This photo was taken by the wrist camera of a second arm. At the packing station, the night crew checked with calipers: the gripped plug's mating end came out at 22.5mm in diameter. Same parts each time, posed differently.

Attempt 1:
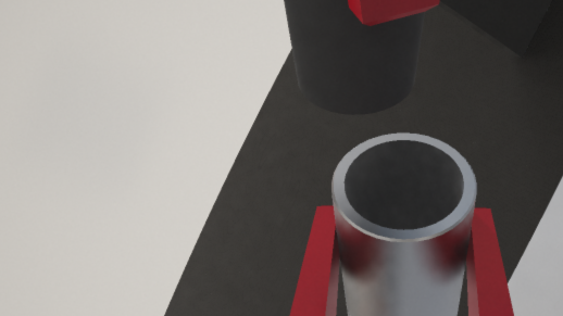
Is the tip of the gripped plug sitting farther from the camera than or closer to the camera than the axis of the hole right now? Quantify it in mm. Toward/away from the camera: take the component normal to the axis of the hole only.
4.9 mm farther
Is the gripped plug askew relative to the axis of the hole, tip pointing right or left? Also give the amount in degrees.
1.8° left

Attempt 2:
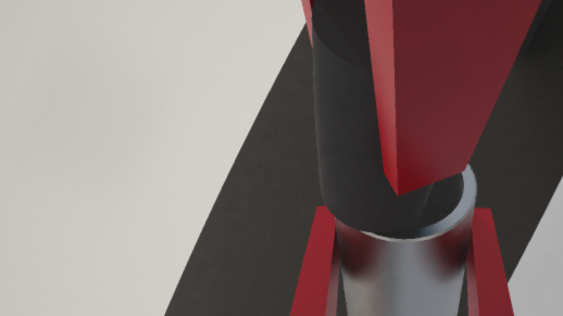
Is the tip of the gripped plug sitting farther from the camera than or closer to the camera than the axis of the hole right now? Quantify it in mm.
2.5 mm closer
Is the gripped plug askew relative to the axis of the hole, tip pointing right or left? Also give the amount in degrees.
6.2° left

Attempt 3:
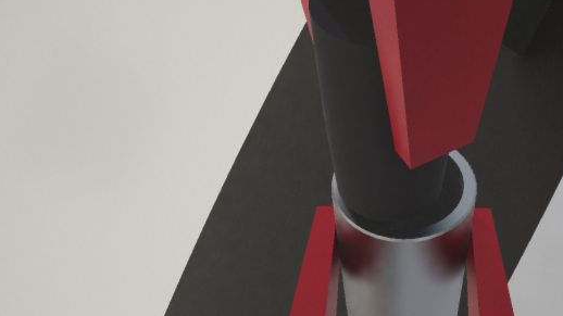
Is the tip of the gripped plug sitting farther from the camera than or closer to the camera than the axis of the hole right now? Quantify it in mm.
0.0 mm
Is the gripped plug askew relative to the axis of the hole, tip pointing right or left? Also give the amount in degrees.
0.8° left

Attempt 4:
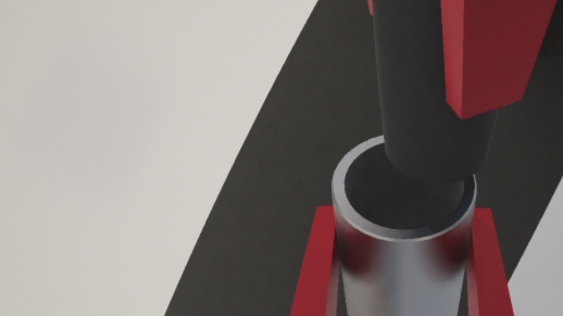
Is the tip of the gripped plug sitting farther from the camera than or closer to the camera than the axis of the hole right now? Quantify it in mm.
6.0 mm farther
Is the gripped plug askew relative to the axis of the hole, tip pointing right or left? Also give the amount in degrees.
0.0°

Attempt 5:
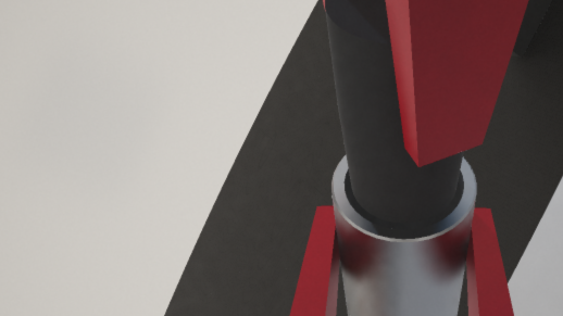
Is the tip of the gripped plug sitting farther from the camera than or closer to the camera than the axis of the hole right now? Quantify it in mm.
0.0 mm
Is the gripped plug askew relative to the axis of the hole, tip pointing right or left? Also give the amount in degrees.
0.0°

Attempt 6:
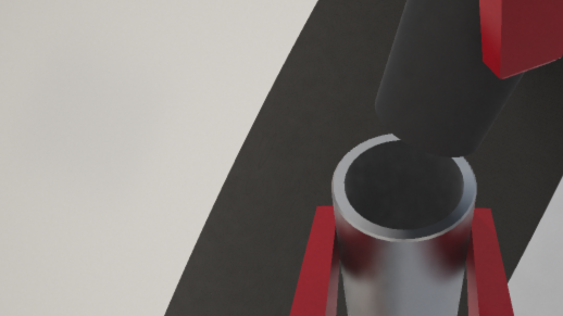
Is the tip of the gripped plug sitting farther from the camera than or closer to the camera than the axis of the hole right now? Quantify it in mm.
2.4 mm farther
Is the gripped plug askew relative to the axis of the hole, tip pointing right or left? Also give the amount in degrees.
18.6° left

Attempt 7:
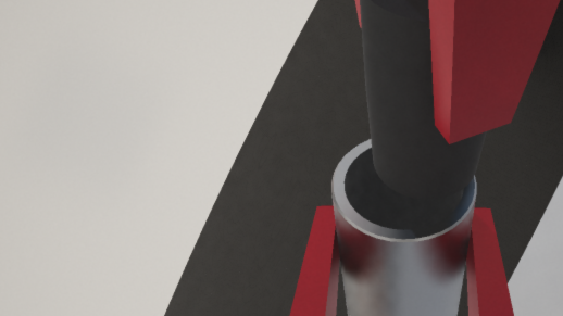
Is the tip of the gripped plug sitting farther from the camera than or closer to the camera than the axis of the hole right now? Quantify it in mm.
3.9 mm farther
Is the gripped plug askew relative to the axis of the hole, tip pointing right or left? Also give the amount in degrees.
1.2° left

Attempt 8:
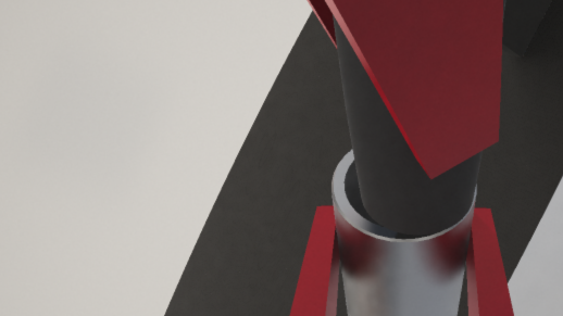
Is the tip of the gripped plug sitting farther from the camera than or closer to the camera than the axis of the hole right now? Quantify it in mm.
6.5 mm closer
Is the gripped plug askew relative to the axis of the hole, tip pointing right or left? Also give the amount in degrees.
1.2° right
